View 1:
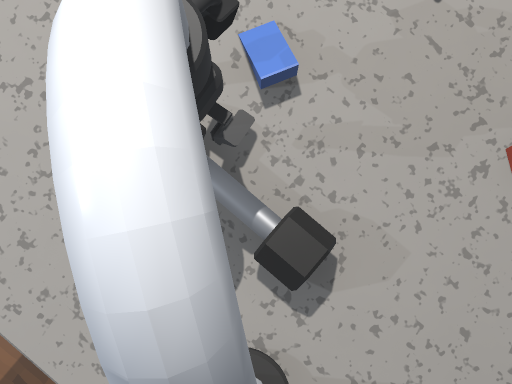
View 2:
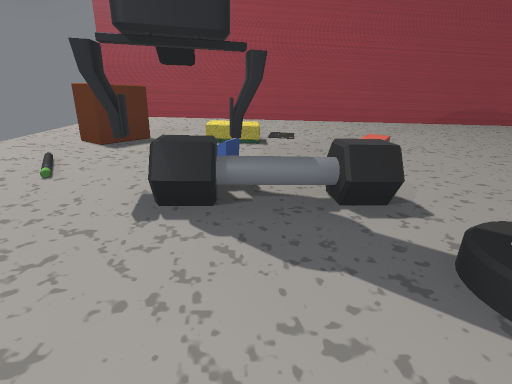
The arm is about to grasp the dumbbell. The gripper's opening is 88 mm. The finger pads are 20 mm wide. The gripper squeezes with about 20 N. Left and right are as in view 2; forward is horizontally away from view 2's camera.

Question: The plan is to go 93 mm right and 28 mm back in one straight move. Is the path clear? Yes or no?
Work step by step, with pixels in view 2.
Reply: Path of the gripper's tip: (180, 136) to (289, 145)
Height above the table: 49 mm to 49 mm
After 30 mm, a finger hits the dumbbell at (155, 140).
Answer: No
